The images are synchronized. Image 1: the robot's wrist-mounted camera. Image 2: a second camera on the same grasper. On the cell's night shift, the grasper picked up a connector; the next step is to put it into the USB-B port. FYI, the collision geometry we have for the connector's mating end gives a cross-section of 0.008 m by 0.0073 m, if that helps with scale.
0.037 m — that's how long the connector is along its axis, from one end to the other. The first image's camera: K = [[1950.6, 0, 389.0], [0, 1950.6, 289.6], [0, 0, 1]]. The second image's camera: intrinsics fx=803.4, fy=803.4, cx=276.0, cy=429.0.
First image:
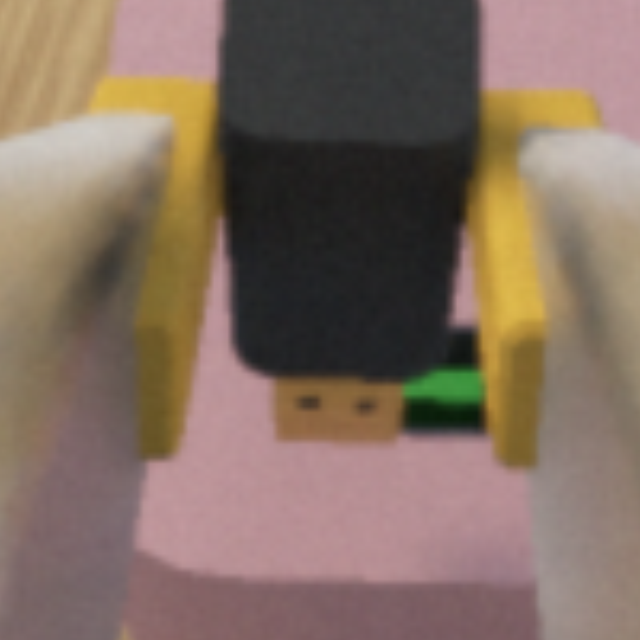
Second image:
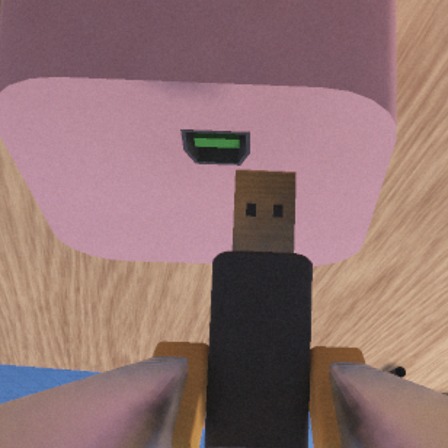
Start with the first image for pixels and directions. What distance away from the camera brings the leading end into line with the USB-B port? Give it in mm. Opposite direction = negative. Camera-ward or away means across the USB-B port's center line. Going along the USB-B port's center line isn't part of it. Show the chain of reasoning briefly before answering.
The first image: leading end at (337, 394), USB-B port at (439, 379)
The second image: leading end at (265, 182), USB-B port at (216, 148)
Let g be the gap along the axis, d the offset away from the first image's camera, and s the offset to the right in the first image
s ≈ -6.8 mm
In the first image it looks -1.9 mm out along the axis: 0.44 g + 0.9 d + 0.05 s = -1.9
In the second image it looks 3.9 mm out along the axis: 0.86 g + 0.51 d = 3.9
Solving: g = 7.8 mm, d = -5.6 mm
=> 5.6
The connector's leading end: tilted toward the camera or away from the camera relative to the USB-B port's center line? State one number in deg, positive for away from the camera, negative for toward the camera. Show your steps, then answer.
If it were straight, the connector would be seen about 25° from end-on
It's seen about 27° from end-on
Its tail end leans 27 - 25 = 2° away from the camera, so its leading end points toward the camera
=> -2
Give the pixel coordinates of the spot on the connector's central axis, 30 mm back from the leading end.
(347, 131)
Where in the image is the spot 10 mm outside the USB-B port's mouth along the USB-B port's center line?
(448, 313)
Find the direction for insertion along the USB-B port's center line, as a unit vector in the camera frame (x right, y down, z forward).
[-0.04, 0.47, 0.88]
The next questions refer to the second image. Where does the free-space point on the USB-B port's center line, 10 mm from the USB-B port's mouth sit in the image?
(214, 212)
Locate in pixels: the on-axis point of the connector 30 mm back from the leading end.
(258, 398)
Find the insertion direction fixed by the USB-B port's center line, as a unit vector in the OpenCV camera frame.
[0.02, -0.98, 0.20]
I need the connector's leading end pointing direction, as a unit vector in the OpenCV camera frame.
[0.03, -0.99, 0.16]
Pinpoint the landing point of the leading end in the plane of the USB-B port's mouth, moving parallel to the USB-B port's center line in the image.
(267, 129)
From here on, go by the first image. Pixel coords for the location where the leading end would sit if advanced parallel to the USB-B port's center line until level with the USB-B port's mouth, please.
(336, 443)
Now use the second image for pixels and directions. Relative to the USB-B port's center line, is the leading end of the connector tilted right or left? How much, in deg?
0°
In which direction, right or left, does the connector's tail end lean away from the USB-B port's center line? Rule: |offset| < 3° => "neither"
neither
